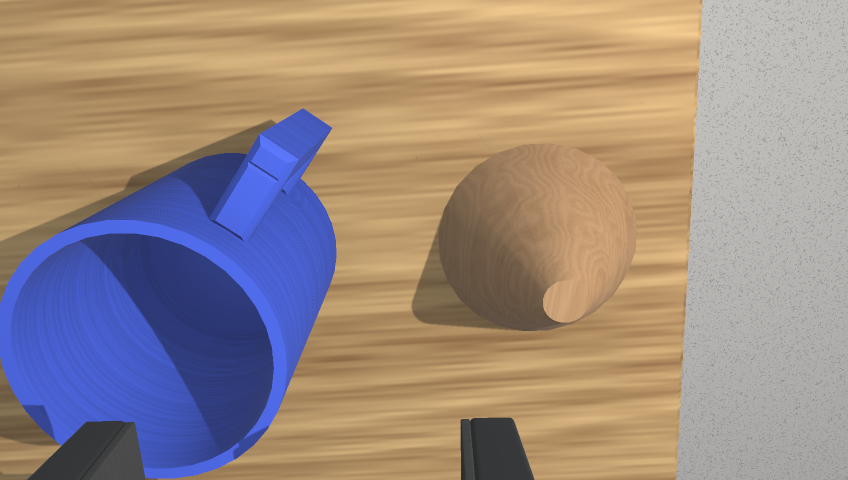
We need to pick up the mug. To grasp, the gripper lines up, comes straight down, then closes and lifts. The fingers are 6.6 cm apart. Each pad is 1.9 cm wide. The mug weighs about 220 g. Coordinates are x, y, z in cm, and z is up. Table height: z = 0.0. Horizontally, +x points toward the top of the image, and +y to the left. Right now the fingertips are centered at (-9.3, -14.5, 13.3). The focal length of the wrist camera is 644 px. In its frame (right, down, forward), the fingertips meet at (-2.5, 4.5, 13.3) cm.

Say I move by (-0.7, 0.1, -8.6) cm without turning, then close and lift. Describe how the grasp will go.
It's held firmly, and lifts cleanly.

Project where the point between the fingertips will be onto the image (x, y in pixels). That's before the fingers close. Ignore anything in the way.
(351, 315)

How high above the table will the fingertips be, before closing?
4.7 cm

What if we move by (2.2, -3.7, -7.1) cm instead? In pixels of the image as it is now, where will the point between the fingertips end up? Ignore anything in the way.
(465, 249)
